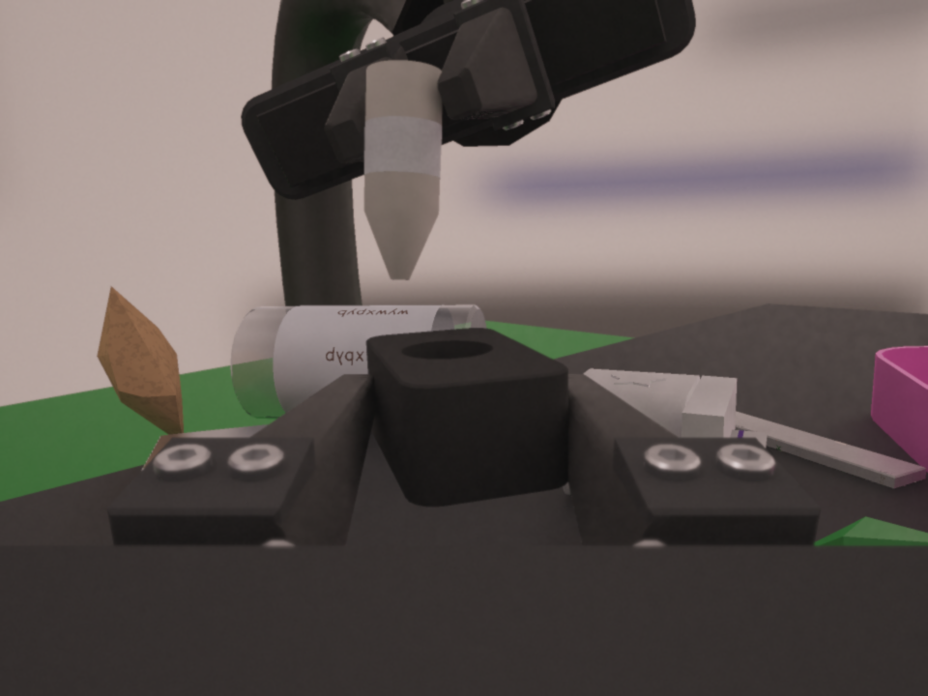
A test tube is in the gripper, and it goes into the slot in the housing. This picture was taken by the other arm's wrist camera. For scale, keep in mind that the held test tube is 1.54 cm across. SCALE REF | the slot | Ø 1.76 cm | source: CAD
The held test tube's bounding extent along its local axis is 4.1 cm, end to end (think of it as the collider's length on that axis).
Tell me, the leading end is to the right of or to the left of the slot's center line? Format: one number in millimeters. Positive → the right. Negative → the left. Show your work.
Leading end at (399, 279), slot at (447, 349)
Gap along the axis ≈ 12.2 mm
Pushed straight in, it lands at (402, 337)
Its miss has a component of 43.5 px to the left
Scale that way ≈ 5.0 px/mm
Offset = 43.5 / 5.0 = 8.7 mm
So: -8.7

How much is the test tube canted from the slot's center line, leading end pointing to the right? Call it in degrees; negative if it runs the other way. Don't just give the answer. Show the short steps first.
Leading end at (399, 279)
30 mm back along its center line: (403, 131)
If it were straight, that would be at (392, 128)
The difference has a component of 11.1 px to the right
At about 5.01 px/mm, that's 11.1 / 5.01 = 2.2 mm
Its back end leans asin(2.2 / 30) = 4° that way, so its leading end points to the left
So: -4

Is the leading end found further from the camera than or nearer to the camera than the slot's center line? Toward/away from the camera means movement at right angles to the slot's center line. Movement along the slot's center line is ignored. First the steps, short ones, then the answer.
Leading end at (399, 279), slot at (447, 349)
Gap along the axis ≈ 12.2 mm
Pushed straight in, it lands at (402, 337)
Its miss has a component of 13.3 px further from the camera
Scale that way ≈ 0.94 px/mm
Offset = 13.3 / 0.94 = 14.1 mm
So: further

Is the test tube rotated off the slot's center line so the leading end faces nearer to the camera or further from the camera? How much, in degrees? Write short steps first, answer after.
If it were straight, the test tube would be seen about 84° from end-on
It's seen about 90° from end-on
Its back end leans 90 - 84 = 6° further from the camera, so its leading end points nearer to the camera
So: 6° nearer

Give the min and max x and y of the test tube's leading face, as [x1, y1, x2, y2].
[390, 279, 409, 280]
